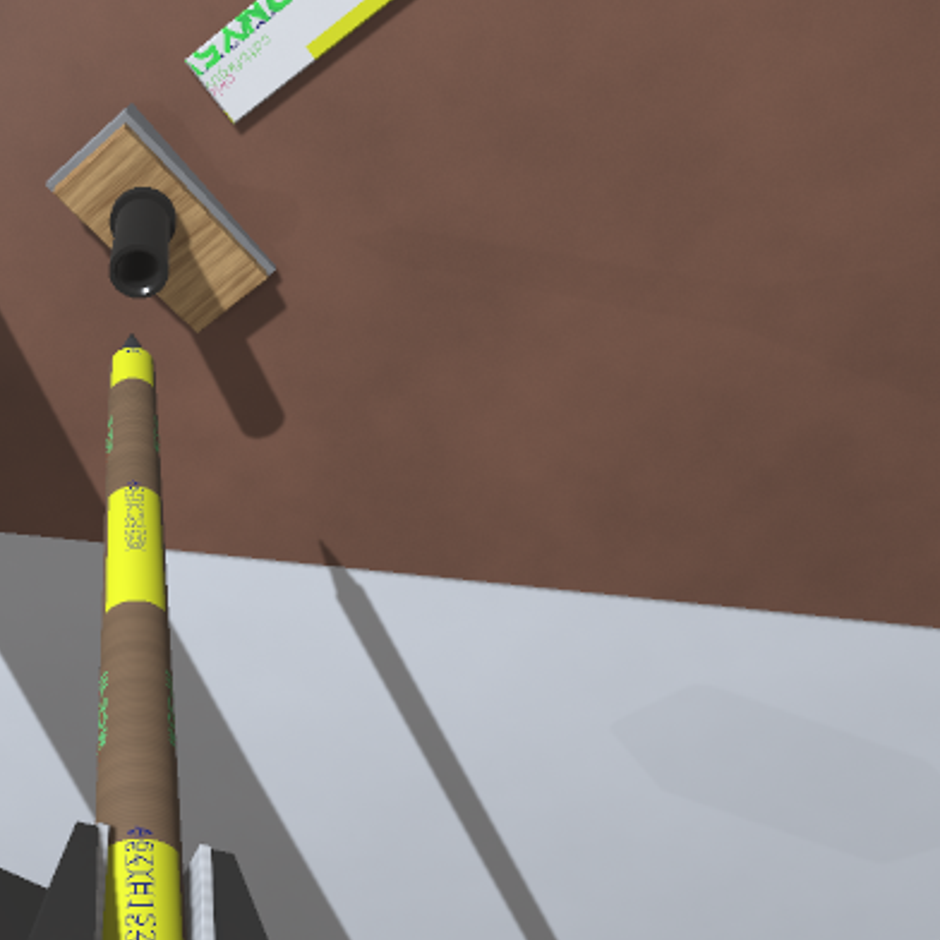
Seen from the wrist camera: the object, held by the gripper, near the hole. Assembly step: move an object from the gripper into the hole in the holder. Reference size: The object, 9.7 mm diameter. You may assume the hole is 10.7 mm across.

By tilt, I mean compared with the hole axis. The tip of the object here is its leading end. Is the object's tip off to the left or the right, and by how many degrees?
The left, 3°

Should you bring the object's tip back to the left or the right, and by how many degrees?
The right, 3°

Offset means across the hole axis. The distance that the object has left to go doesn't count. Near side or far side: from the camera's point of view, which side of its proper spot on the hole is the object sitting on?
Far side
